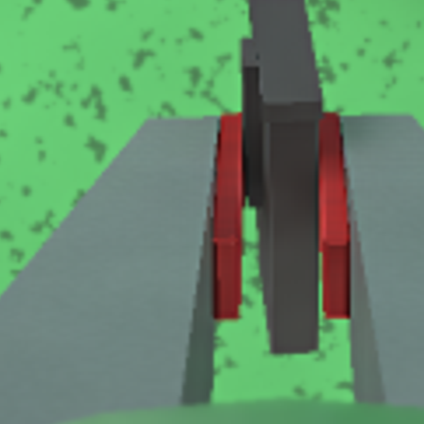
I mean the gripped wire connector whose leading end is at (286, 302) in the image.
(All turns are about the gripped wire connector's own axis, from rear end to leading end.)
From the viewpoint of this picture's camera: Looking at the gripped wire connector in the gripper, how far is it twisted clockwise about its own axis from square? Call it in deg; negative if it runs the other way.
-5
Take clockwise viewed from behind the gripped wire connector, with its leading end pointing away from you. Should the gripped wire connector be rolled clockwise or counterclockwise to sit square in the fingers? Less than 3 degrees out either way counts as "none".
Clockwise
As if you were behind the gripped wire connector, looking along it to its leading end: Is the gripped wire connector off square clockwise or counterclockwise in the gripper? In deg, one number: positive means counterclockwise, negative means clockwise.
5
